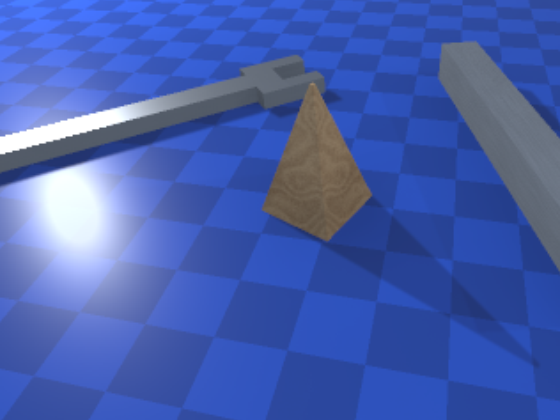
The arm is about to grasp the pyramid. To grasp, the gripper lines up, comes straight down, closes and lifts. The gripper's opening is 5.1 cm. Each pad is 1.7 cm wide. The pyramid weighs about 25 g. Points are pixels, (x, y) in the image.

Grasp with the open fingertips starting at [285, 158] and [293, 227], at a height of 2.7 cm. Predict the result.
A finger hits the pyramid on the way in.
